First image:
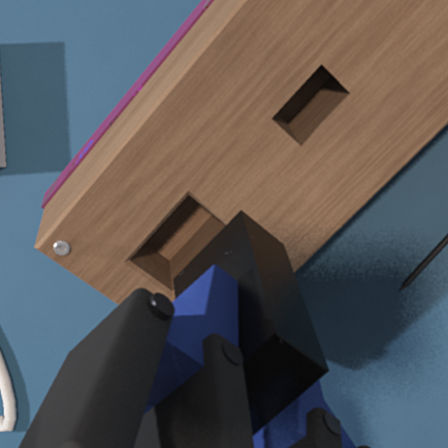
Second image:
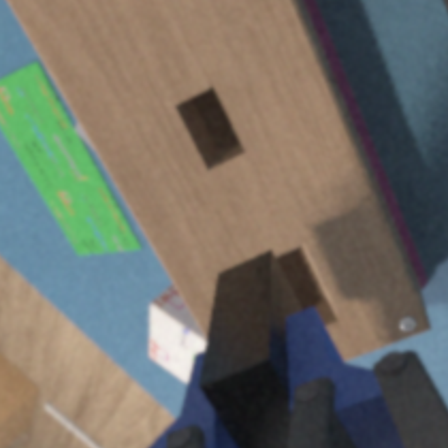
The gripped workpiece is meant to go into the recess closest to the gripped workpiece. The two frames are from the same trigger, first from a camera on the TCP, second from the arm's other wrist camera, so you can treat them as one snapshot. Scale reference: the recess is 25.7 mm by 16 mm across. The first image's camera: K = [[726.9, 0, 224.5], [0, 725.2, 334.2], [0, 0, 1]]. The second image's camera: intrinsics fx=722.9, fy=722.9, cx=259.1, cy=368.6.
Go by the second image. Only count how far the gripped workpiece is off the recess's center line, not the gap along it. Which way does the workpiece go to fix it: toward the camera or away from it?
Away from the camera, 12.6 mm.
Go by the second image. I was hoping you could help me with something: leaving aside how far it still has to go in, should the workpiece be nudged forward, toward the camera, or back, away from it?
back
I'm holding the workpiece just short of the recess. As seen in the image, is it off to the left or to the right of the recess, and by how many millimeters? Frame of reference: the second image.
To the left, 7.2 mm
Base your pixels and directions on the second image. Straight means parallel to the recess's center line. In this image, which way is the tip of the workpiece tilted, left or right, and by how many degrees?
Left, 3 degrees
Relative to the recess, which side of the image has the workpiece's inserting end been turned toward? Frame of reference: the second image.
Left
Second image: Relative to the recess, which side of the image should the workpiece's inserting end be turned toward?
Right
